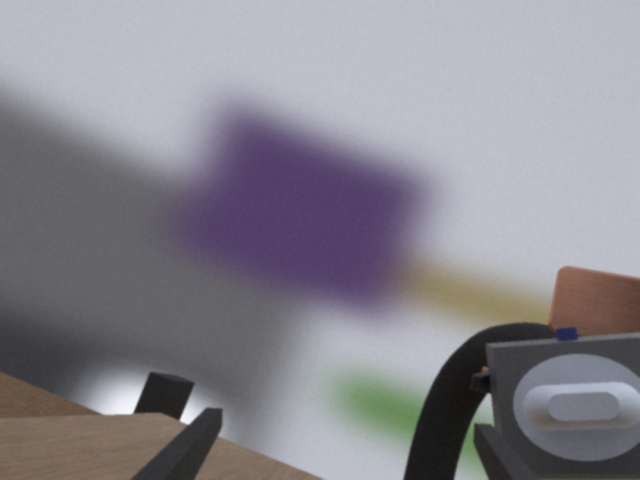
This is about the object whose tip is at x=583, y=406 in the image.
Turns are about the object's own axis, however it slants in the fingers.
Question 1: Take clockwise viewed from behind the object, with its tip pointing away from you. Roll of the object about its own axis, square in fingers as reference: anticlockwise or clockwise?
Clockwise

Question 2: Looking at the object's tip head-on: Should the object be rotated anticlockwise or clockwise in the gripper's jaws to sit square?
Clockwise
